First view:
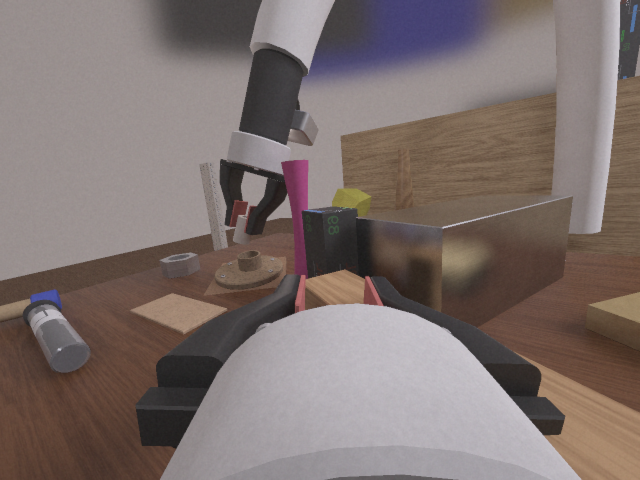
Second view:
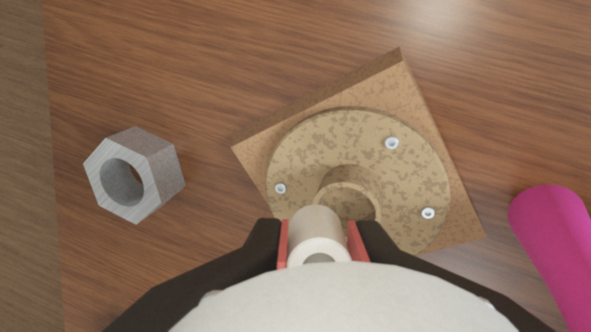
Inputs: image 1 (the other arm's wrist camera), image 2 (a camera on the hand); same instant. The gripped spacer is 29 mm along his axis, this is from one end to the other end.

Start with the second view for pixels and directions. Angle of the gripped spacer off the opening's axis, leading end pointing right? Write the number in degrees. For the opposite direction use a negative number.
-11
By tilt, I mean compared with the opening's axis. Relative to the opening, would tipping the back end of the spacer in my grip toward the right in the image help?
No
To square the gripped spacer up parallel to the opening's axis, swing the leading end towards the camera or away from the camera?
towards
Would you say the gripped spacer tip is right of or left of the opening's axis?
left
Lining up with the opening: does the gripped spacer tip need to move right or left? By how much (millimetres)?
right, 8.5 mm
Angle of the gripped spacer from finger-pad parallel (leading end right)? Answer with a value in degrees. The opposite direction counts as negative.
0
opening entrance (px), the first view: (248, 254)
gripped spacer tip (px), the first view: (241, 241)
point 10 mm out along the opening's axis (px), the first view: (247, 246)
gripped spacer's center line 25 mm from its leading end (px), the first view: (245, 220)
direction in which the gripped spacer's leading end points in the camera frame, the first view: [-0.26, 0.95, 0.19]
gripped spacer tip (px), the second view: (315, 229)
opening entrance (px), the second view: (345, 212)
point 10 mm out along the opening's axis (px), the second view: (341, 228)
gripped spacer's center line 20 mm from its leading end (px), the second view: (318, 255)
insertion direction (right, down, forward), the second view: [0.26, -0.45, 0.86]
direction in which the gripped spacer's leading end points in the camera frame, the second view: [0.01, -0.22, 0.98]
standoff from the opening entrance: 14.3 mm
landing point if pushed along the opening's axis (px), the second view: (323, 207)
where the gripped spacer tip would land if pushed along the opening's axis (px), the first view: (243, 253)
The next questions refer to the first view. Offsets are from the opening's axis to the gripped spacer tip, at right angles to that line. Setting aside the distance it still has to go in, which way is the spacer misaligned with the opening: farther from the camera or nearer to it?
Farther
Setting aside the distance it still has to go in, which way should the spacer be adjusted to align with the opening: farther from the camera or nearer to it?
Nearer
